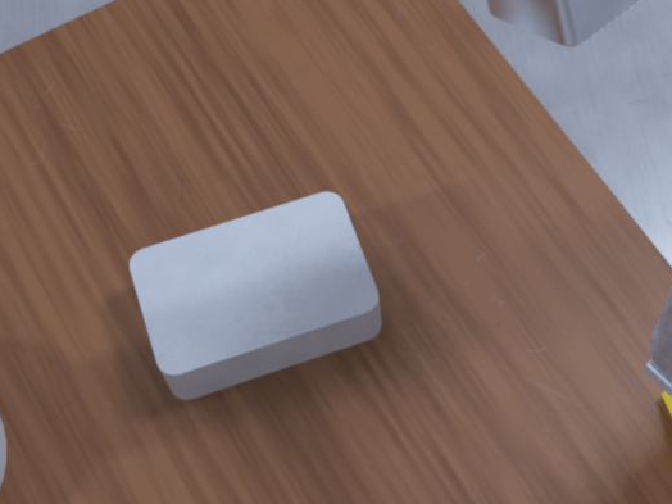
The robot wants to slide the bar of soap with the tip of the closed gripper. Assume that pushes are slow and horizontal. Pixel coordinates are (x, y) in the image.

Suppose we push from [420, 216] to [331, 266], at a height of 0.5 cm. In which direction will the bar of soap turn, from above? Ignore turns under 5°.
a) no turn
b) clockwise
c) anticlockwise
a

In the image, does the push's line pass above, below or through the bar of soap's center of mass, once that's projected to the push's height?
Through it
